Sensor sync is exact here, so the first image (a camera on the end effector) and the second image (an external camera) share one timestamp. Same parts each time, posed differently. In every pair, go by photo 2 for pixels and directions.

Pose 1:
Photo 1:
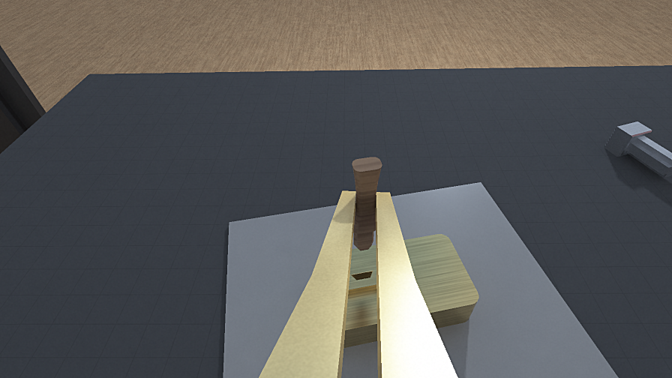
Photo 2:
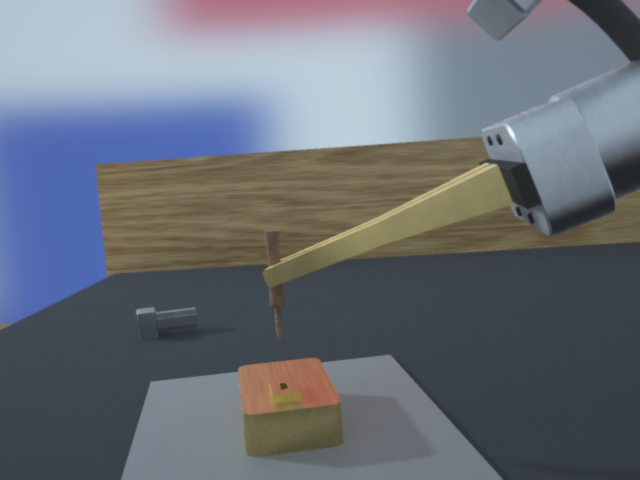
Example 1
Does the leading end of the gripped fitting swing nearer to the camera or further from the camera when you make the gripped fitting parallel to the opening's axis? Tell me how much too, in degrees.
0°

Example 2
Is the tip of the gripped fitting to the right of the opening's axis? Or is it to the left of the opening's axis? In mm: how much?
0 mm
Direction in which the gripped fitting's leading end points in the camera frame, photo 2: [0.07, 0.99, 0.11]
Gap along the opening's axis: 24 mm

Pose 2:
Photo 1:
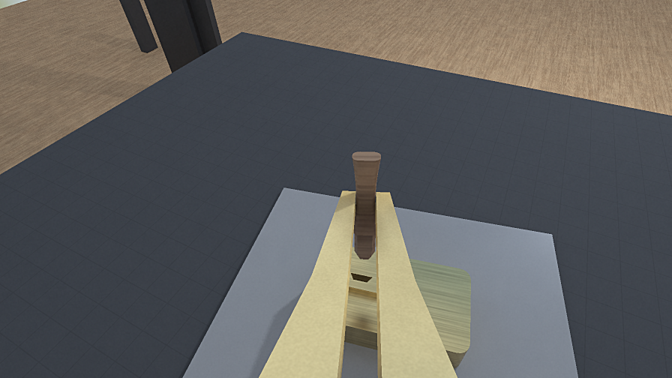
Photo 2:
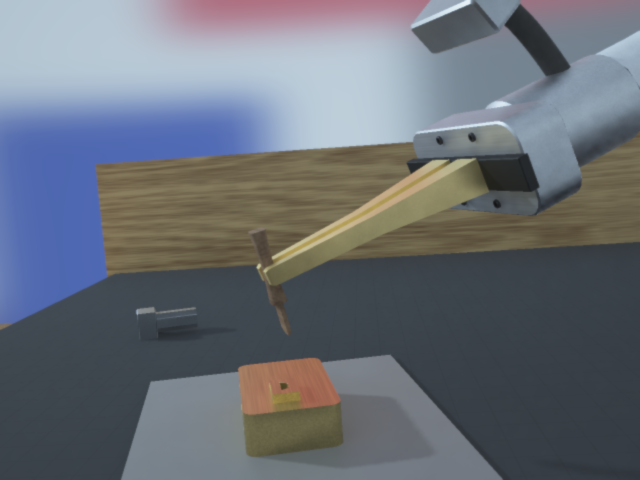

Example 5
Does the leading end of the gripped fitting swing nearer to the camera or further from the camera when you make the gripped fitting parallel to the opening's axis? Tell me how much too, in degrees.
Nearer, 4°

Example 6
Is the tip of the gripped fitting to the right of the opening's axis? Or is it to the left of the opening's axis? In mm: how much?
Right, 4 mm
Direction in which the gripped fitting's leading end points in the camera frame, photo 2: [0.27, 0.94, 0.19]
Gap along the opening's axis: 26 mm

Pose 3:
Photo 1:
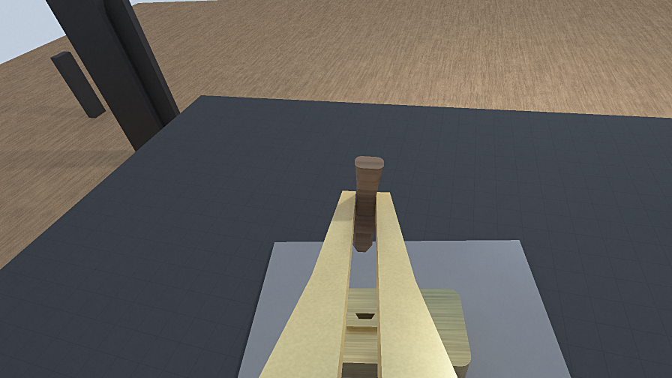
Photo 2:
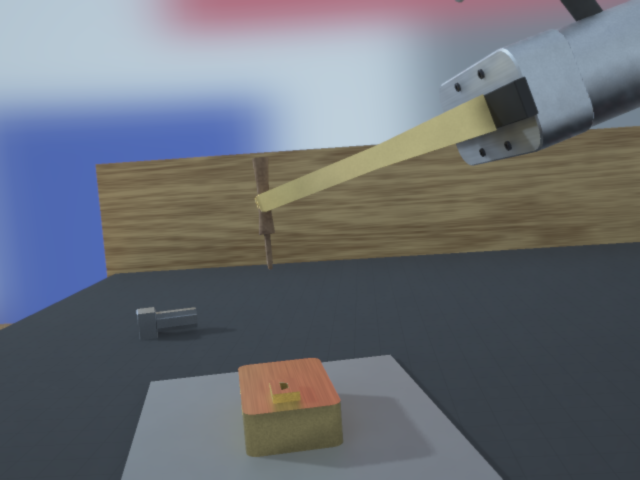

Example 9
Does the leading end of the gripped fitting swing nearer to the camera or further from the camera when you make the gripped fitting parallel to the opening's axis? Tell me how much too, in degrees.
Further, 7°

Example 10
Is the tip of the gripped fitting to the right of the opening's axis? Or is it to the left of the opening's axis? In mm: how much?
Left, 2 mm
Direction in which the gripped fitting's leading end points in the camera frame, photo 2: [0.09, 1.00, -0.01]
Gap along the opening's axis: 60 mm

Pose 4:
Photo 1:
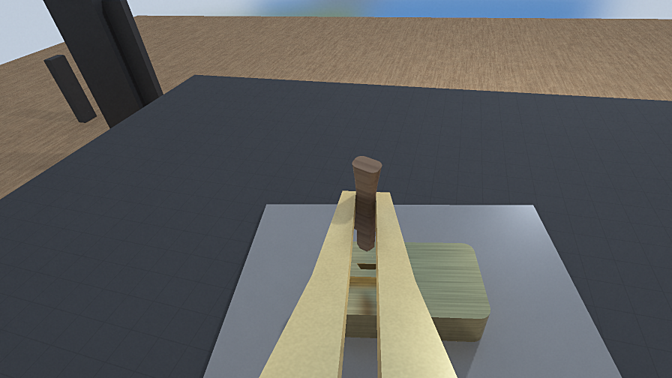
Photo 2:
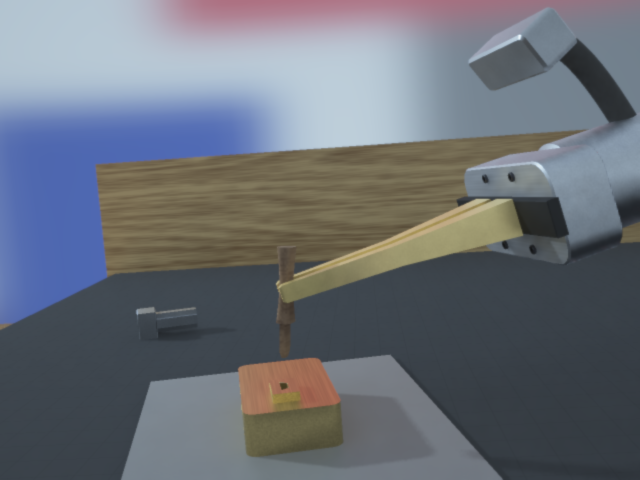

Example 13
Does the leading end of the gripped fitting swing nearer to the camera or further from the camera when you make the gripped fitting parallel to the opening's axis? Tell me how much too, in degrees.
Further, 3°

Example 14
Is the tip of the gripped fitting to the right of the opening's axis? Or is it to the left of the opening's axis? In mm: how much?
Right, 2 mm
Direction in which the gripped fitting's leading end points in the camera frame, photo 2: [-0.02, 1.00, 0.05]
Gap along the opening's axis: 15 mm

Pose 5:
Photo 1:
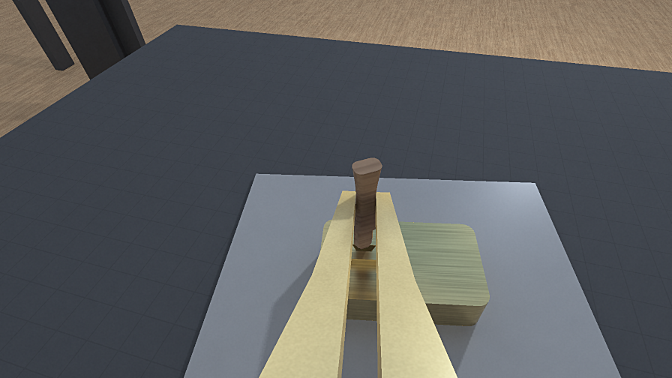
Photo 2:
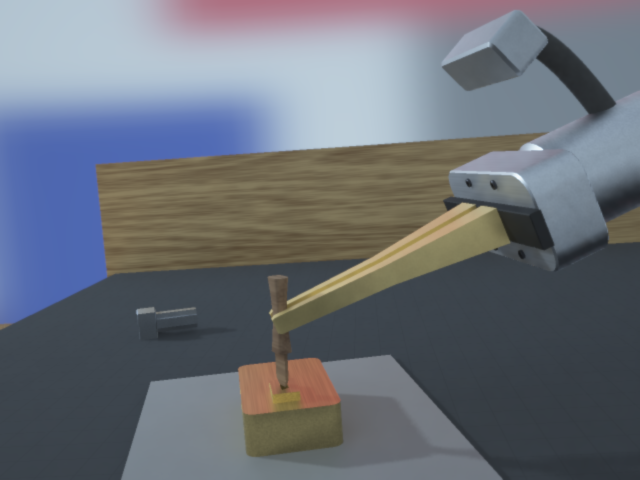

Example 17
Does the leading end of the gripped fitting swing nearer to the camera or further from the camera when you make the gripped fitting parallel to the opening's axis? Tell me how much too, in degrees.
0°

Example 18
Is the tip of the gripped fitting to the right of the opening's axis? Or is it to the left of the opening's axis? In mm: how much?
0 mm
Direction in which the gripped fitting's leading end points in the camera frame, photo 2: [0.05, 0.99, 0.11]
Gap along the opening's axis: 0 mm
